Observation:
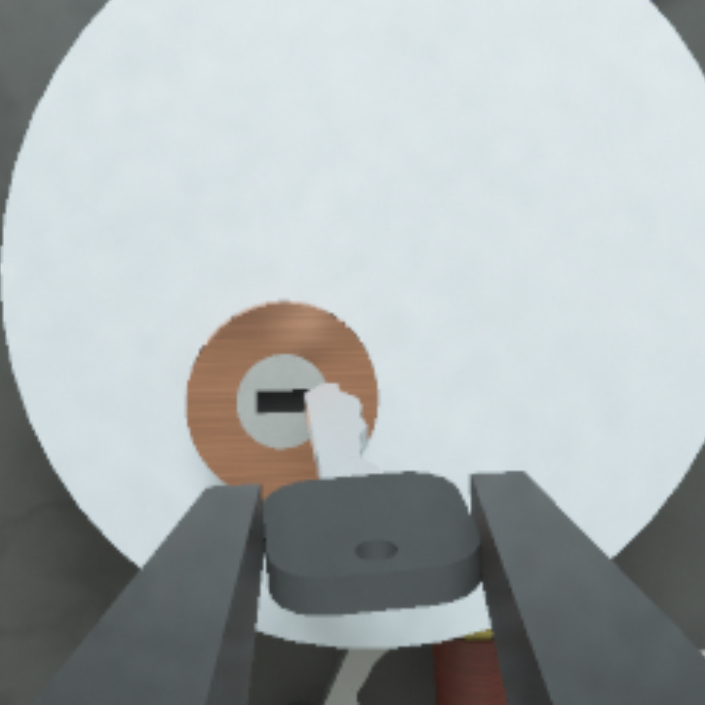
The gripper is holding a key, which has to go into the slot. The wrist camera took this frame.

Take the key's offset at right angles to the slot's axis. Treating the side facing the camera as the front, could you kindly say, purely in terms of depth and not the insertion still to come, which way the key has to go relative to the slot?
Toward the back
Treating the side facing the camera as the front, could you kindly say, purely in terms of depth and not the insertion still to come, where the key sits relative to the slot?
In front of it
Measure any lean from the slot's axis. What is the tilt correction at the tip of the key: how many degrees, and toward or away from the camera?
4° away from the camera
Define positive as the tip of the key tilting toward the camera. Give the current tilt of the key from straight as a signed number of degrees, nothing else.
4
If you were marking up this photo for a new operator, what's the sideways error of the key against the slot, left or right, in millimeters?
Right, 6.3 mm
